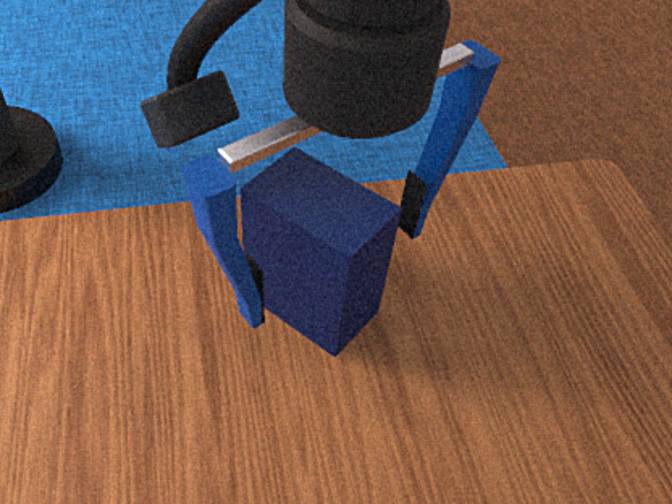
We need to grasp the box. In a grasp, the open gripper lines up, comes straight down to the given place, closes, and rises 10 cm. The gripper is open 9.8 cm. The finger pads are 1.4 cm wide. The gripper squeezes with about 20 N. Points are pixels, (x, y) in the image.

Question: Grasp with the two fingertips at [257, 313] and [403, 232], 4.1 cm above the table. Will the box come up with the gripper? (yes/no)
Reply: yes
